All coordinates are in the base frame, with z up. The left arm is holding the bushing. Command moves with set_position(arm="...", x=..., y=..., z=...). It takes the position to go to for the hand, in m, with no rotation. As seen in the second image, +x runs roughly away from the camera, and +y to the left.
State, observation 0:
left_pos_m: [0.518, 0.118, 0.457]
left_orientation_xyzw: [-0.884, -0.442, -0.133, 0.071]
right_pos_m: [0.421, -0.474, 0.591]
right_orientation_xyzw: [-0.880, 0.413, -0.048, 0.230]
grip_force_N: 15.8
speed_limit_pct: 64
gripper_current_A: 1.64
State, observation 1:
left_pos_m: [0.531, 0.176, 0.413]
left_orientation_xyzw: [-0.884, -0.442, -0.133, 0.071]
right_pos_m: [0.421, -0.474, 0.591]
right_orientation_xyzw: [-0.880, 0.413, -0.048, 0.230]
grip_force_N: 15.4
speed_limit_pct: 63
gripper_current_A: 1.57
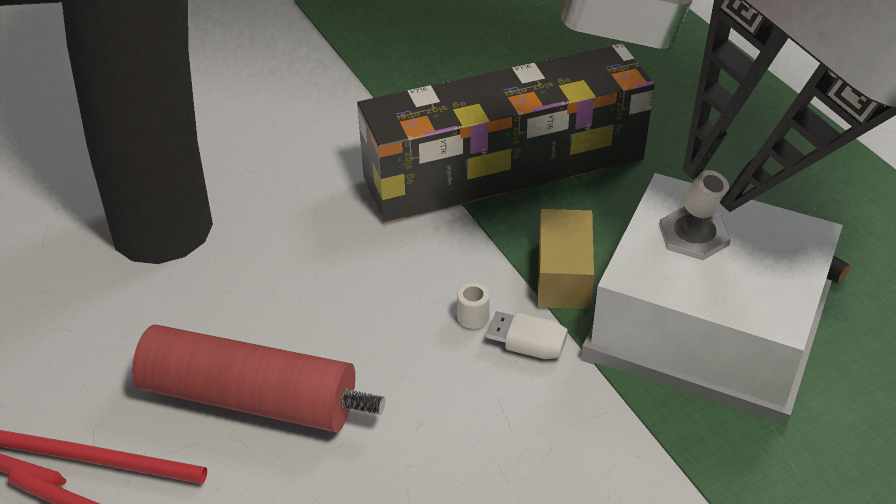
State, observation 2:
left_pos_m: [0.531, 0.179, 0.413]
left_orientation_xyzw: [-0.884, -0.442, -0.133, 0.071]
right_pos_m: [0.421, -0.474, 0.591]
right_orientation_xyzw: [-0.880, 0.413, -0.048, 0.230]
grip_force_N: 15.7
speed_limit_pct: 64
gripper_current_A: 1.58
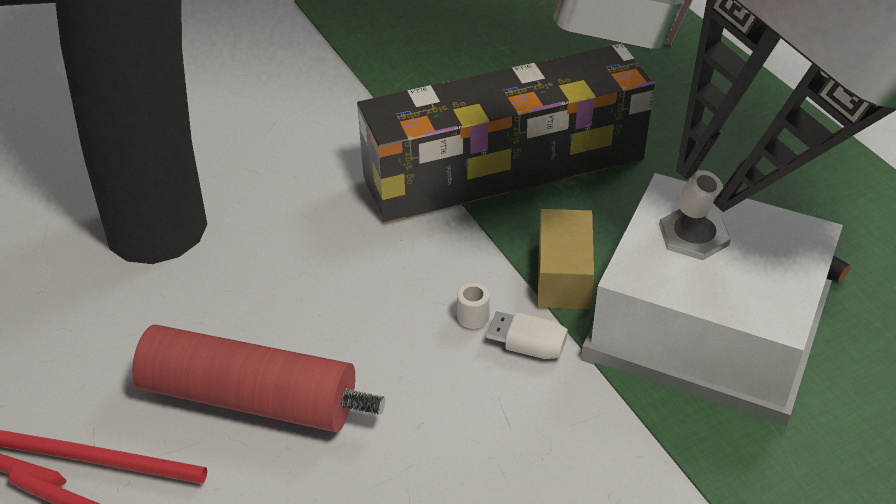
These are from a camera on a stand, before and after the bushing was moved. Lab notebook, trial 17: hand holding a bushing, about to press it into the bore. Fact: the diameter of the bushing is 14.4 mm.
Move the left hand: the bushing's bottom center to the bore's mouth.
set_position(arm="left", x=0.520, y=0.178, z=0.409)
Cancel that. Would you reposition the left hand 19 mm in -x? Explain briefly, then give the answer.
Now at [0.531, 0.179, 0.413]
Move by [-0.019, 0.000, 0.000]
x: 0.531 - 0.019 = 0.512
y: 0.179 + 0.000 = 0.179
z: 0.413 + 0.000 = 0.413
So: set_position(arm="left", x=0.512, y=0.179, z=0.413)
